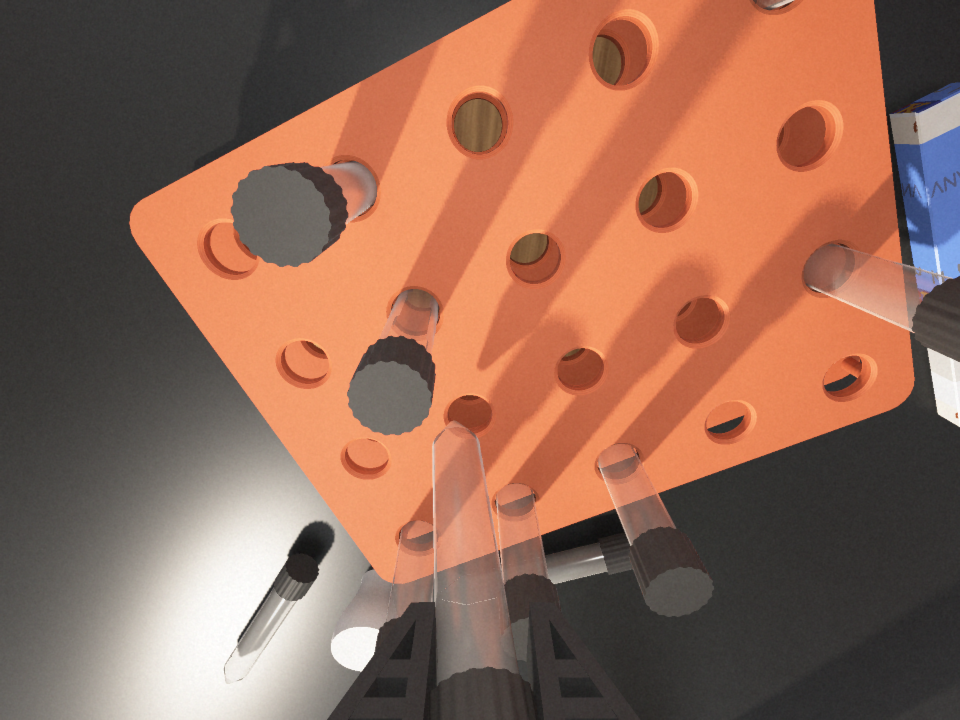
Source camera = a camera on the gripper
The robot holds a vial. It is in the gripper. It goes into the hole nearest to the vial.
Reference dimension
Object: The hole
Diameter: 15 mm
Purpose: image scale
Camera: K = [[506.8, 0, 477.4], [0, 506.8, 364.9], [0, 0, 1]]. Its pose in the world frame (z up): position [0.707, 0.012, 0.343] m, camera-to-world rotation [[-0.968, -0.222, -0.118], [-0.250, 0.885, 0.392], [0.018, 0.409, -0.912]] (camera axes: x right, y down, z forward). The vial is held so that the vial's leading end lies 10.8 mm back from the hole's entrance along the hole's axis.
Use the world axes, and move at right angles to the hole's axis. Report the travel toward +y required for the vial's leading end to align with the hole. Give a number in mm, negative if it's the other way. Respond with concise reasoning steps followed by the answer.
Move to the right ≈ 5.0 mm, along [-0.98, -0.22, 0.00]
Move further from the camera ≈ 3.0 mm, along [-0.22, 0.98, 0.00]
y: 5.0 × -0.22 + 3.0 × 0.98 = 1.8 mm
So: 1.8
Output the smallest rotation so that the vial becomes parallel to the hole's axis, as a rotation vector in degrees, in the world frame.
[-1, 4, 0]
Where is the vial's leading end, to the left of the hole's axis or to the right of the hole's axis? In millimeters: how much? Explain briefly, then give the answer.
Tip at (454, 425), hole at (469, 416)
Gap along the axis ≈ 10.8 mm
Pushed straight in, it lands at (454, 408)
Its miss has a component of 15.2 px to the left
Scale that way ≈ 3.03 px/mm
Offset = 15.2 / 3.03 = 5.0 mm
So: 5.0 mm left
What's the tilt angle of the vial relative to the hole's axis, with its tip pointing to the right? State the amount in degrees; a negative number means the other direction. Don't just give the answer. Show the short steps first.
Tip at (454, 425)
50 mm back along its center line: (465, 543)
If it were straight, that would be at (448, 543)
The difference has a component of 16.8 px to the right
At about 4.56 px/mm, that's 16.8 / 4.56 = 3.7 mm
Its rear end leans asin(3.7 / 50) = 4° that way, so its tip points to the left
So: -4
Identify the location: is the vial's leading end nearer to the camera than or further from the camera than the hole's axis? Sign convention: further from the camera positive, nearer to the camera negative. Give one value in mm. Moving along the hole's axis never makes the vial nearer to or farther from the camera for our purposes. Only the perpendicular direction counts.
-3.0
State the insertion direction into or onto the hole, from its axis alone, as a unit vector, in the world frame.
[0.00, 0.00, -1.00]
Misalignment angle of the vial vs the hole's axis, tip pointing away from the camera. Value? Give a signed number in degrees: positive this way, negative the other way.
0
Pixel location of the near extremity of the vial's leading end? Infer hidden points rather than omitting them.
(454, 420)
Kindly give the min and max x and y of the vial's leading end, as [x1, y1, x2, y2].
[448, 420, 459, 430]
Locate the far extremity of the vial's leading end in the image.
(454, 430)
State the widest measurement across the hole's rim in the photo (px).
45
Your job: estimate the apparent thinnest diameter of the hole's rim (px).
39
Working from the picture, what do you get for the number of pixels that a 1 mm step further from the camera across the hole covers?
2.6
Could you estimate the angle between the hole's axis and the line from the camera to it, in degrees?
30
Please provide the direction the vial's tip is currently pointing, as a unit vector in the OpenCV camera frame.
[-0.09, -0.41, 0.91]
